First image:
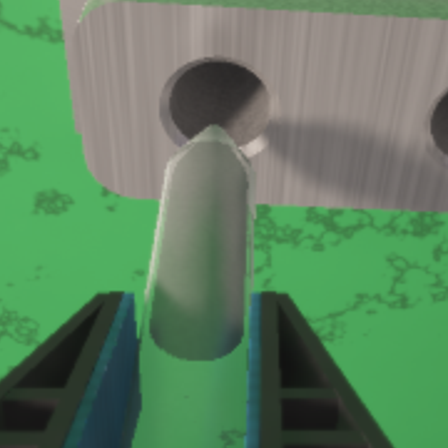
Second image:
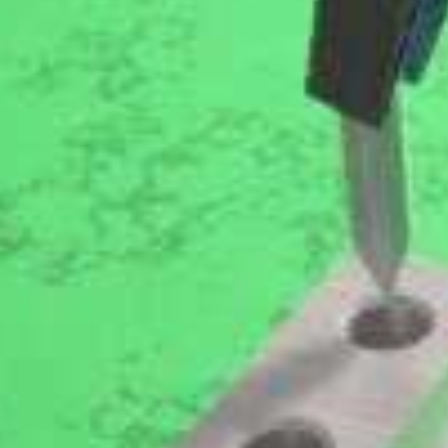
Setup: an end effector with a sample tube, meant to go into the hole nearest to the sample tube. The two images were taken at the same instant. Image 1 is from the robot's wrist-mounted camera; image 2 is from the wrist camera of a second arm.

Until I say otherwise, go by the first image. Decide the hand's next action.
It's lined up and straight, so push it straight in.
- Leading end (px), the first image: (214, 133)
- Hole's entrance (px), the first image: (220, 112)
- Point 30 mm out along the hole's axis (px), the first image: (210, 230)
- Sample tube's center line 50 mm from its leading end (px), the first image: (191, 388)
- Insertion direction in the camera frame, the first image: [-0.01, -0.66, 0.75]
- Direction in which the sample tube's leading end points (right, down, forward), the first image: [-0.01, -0.66, 0.75]
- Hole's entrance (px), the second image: (387, 321)
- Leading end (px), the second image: (386, 292)
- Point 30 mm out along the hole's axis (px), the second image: (375, 188)
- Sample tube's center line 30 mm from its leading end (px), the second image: (373, 156)
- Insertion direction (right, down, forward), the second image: [0.01, 0.78, 0.62]
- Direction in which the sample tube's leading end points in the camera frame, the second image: [0.01, 0.78, 0.62]
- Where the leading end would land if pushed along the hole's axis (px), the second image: (388, 319)
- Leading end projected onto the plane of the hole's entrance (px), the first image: (216, 112)
